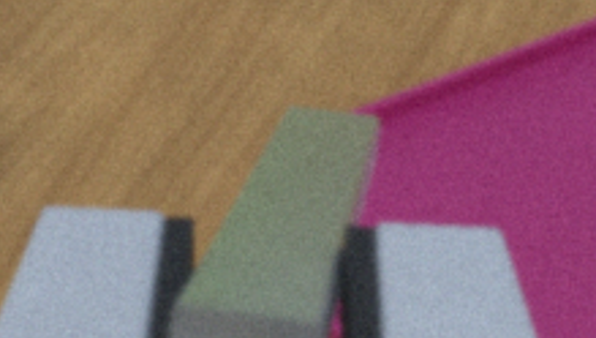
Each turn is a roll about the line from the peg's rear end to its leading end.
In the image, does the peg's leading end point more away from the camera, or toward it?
away
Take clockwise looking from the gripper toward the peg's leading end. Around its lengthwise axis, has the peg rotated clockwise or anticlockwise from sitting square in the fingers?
clockwise
